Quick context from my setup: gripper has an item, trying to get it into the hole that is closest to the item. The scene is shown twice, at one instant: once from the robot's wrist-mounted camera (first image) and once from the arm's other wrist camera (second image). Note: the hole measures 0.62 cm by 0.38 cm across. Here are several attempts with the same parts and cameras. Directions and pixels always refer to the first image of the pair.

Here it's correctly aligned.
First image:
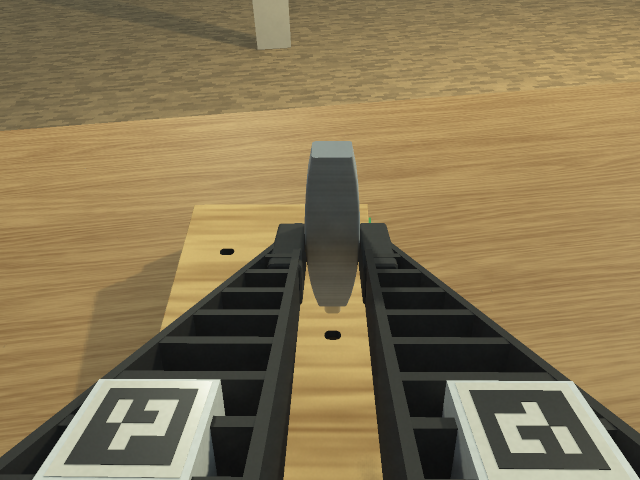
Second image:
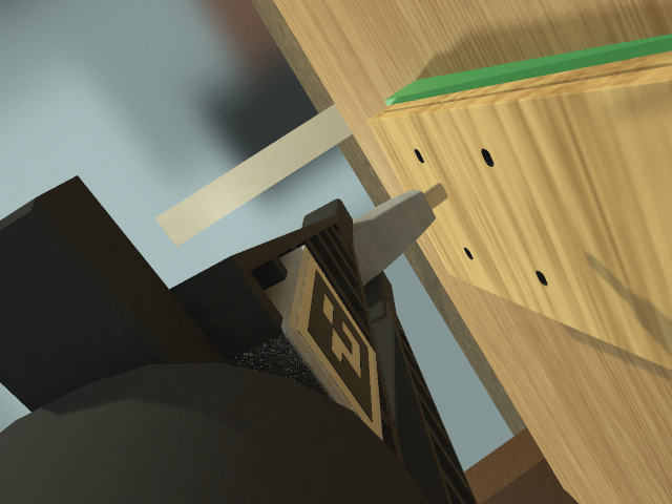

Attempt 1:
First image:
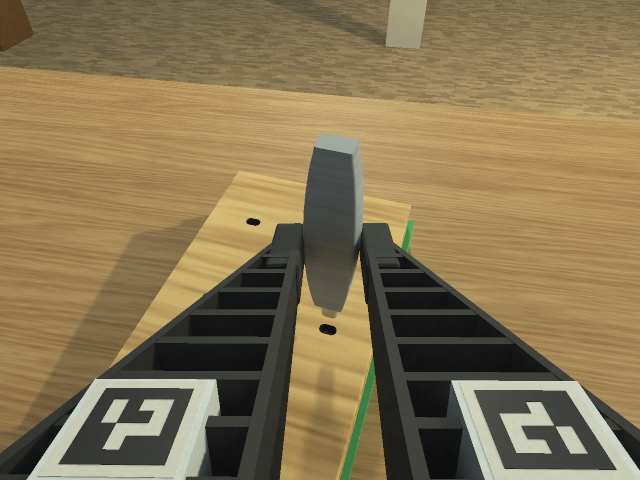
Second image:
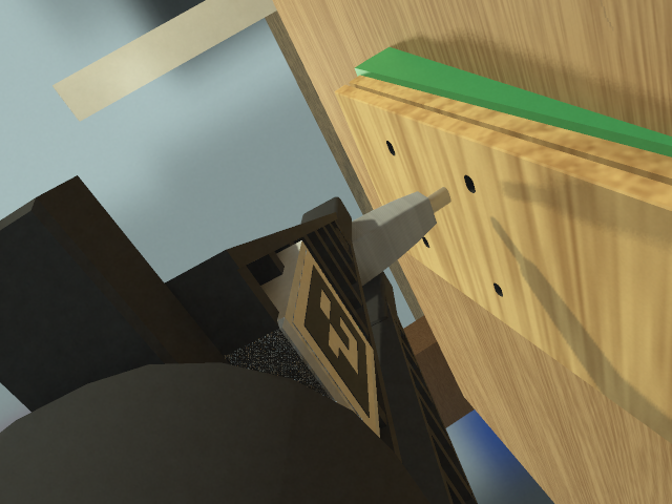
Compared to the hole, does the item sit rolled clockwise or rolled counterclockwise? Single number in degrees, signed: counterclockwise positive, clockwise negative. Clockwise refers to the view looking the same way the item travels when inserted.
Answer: 0
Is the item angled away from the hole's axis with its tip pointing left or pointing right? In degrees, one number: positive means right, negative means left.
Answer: -2
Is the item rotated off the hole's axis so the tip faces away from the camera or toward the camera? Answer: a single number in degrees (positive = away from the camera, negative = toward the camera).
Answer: -3
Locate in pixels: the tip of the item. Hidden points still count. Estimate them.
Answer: (329,314)
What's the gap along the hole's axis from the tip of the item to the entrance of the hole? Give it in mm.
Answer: 6 mm

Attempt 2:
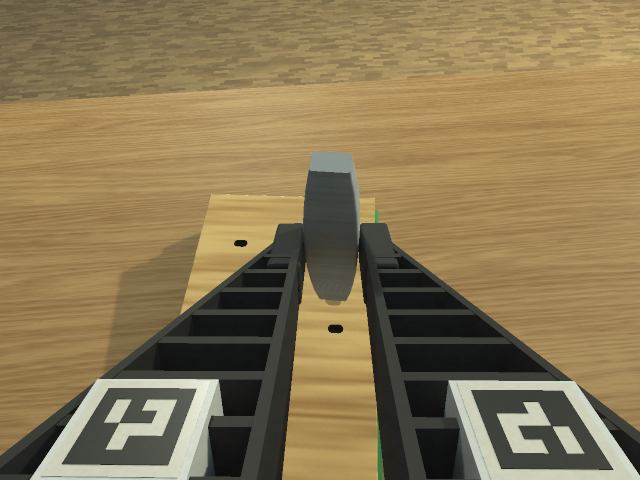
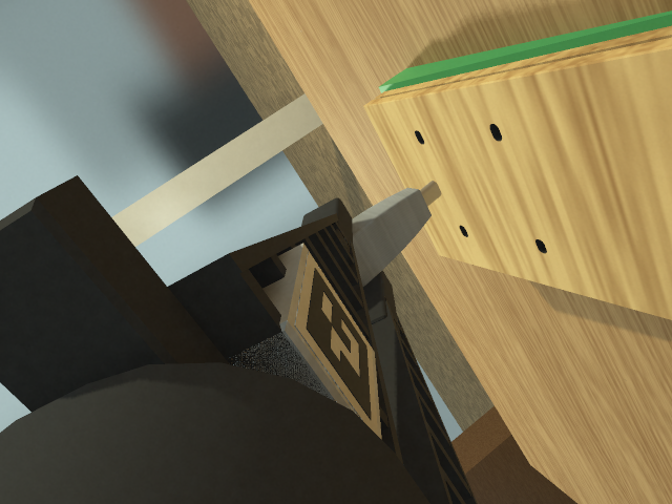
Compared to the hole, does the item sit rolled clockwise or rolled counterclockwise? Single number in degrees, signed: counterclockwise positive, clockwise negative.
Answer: -3
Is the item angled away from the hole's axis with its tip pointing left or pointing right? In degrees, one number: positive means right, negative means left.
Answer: 0
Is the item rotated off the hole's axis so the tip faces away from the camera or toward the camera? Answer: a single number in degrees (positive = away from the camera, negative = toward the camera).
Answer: 0
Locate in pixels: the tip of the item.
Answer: (333,301)
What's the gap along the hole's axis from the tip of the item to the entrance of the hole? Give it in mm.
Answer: 30 mm

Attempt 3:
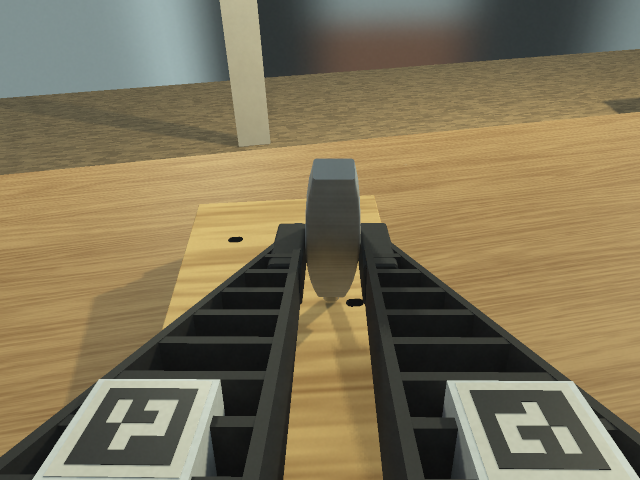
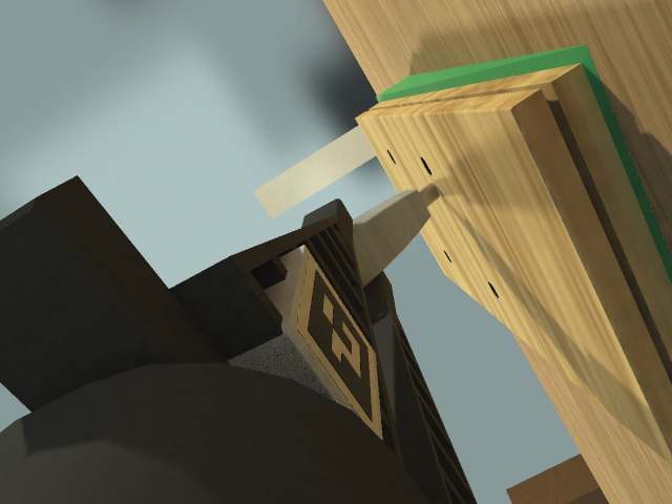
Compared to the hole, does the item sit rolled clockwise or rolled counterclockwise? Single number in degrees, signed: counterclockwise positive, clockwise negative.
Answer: -4
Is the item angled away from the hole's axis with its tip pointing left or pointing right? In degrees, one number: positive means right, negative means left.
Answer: -2
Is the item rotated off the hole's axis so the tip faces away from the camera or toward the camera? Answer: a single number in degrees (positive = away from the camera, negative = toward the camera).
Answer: 21
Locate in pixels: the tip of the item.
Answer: (331,297)
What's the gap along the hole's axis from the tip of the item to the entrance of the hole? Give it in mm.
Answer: 1 mm

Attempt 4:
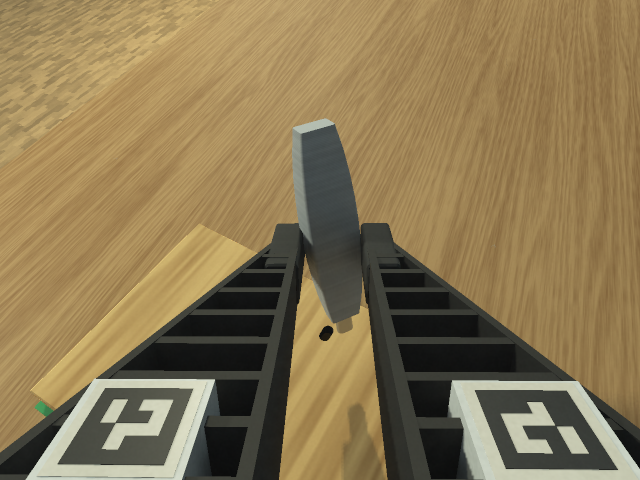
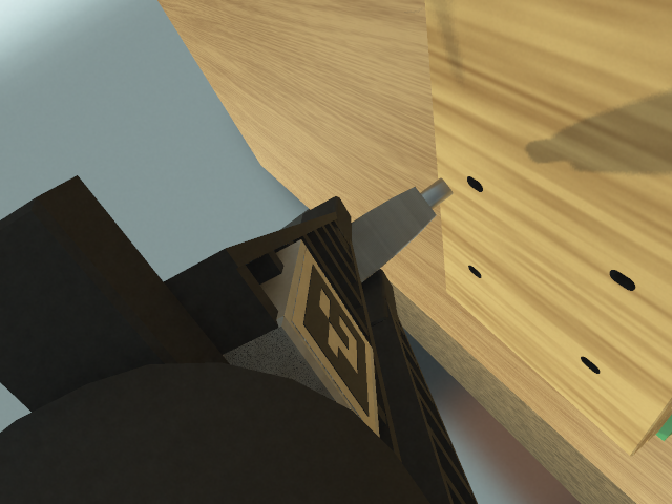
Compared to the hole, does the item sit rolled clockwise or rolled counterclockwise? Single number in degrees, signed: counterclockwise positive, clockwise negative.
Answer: -36
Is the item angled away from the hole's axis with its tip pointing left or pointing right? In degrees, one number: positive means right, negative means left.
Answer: 13
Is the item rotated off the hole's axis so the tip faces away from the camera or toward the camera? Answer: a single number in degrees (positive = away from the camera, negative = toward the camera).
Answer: -17
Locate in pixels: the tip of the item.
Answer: (345,329)
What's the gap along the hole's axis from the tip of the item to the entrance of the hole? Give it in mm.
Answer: 10 mm

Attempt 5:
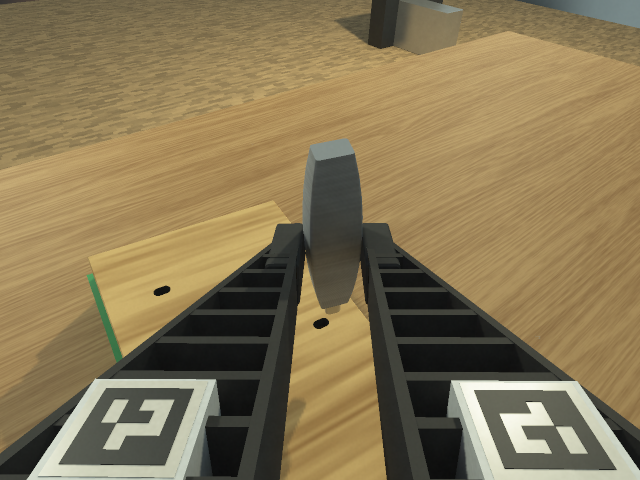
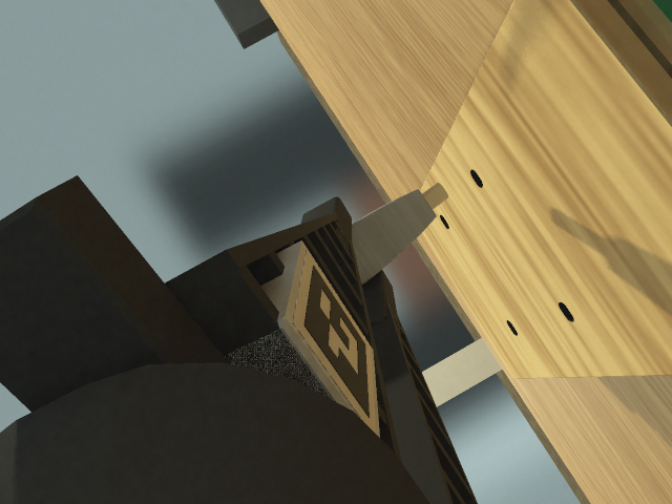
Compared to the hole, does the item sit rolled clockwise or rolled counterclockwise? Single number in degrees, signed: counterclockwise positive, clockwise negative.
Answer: -16
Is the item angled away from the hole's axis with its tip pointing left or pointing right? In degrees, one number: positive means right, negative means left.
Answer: 6
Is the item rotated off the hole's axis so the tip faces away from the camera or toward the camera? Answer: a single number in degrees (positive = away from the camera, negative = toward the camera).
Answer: 5
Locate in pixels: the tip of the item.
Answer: (332,310)
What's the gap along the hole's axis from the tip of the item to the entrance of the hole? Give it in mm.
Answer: 13 mm
